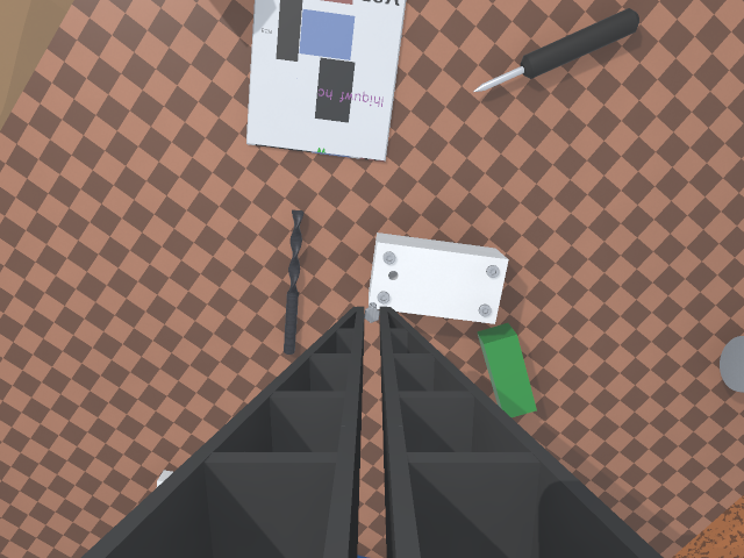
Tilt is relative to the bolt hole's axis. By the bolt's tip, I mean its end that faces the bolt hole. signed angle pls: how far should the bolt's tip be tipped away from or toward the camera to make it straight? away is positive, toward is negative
-10°

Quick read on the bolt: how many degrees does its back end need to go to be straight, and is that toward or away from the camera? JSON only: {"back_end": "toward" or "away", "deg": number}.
{"back_end": "away", "deg": 10}

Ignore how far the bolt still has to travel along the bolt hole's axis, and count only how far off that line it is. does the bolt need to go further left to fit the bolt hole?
no

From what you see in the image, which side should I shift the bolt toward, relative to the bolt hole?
The right

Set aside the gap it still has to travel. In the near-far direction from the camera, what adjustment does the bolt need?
Move it nearer the camera.

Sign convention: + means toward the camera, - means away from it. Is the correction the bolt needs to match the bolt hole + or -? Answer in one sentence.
The correction is +.
